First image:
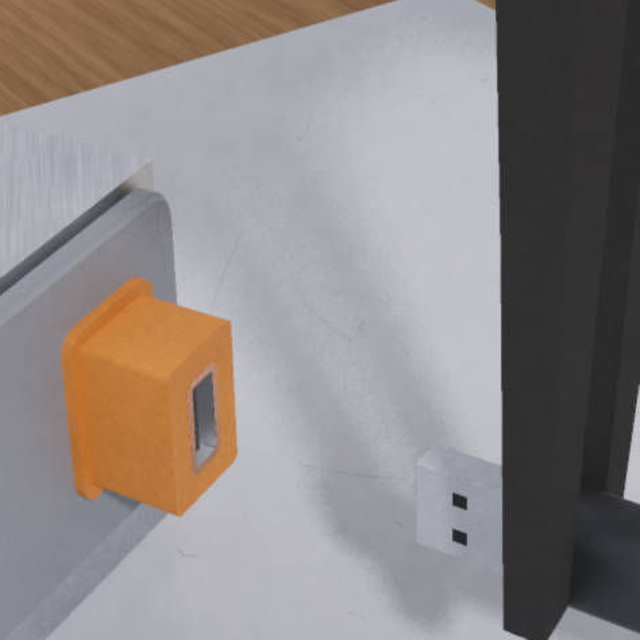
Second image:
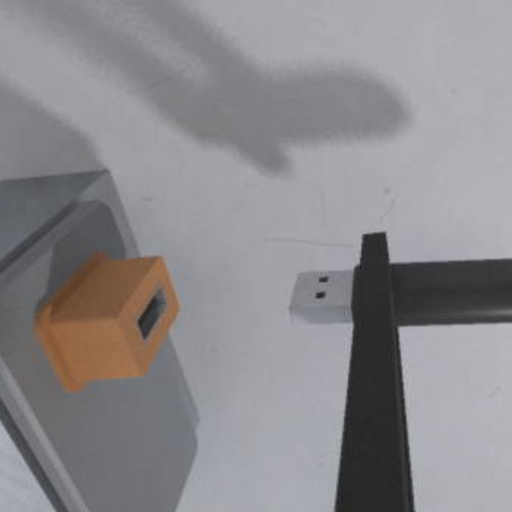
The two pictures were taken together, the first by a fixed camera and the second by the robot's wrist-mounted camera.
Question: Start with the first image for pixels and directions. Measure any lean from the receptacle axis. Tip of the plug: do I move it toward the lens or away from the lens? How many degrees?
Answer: Toward the lens, 2.3°
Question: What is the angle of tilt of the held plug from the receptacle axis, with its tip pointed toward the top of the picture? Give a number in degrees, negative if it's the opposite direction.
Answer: 0.8
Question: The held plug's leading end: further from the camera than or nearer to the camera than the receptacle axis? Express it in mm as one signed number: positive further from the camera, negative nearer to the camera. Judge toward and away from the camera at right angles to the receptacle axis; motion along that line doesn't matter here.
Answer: 0.8
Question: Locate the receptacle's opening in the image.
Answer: [204, 419]
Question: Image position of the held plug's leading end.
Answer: [423, 492]
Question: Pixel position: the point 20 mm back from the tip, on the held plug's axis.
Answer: [589, 551]
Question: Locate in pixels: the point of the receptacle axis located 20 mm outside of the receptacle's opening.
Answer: [347, 467]
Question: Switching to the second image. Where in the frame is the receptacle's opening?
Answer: [152, 312]
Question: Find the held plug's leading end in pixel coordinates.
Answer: [295, 297]
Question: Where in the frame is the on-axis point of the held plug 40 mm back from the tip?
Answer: [498, 290]
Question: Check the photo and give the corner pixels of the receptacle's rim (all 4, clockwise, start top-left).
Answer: [159, 285], [166, 304], [144, 341], [136, 322]
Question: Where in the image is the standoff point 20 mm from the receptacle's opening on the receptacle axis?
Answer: [248, 305]
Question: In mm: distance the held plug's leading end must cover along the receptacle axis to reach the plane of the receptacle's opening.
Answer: 29.6 mm
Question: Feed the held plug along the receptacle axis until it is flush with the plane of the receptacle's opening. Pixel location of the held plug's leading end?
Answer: [152, 308]
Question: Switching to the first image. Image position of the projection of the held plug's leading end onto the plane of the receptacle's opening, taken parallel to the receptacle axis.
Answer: [206, 419]
